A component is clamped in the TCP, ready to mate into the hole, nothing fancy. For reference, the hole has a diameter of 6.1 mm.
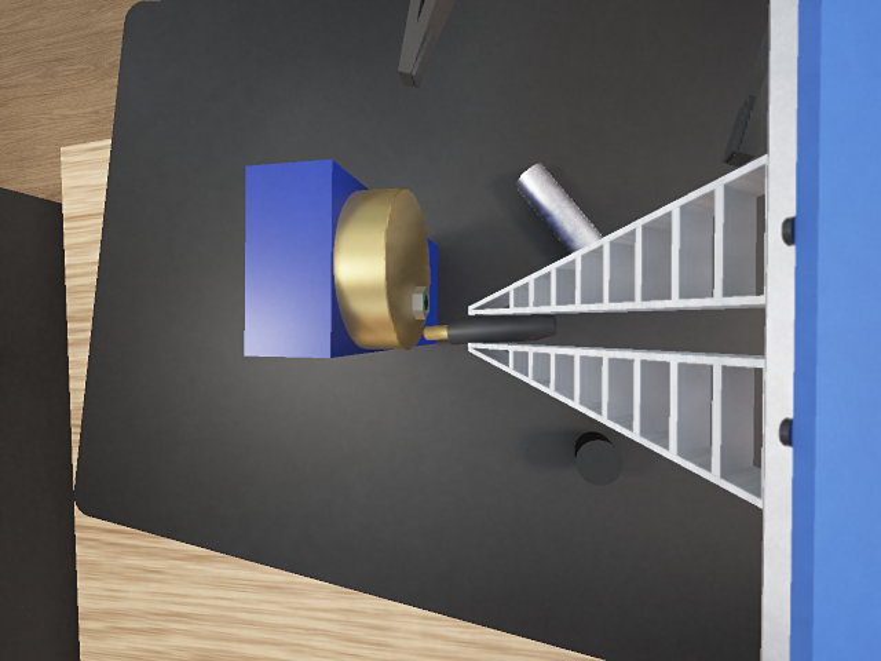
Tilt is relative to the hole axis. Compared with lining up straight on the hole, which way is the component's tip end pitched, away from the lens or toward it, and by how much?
Away from the lens, 9°
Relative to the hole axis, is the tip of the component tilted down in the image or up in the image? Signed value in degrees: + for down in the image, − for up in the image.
4
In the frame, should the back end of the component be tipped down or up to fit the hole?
down
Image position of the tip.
[425, 333]
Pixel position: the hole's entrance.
[426, 303]
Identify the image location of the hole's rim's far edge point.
[427, 303]
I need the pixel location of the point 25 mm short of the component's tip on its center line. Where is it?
[486, 329]
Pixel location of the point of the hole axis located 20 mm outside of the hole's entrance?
[475, 303]
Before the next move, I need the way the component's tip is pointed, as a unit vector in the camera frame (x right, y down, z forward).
[-0.93, 0.06, 0.37]
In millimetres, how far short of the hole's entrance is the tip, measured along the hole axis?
0.5 mm
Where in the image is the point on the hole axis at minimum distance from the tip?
[427, 303]
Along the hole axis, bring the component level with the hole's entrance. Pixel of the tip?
[424, 333]
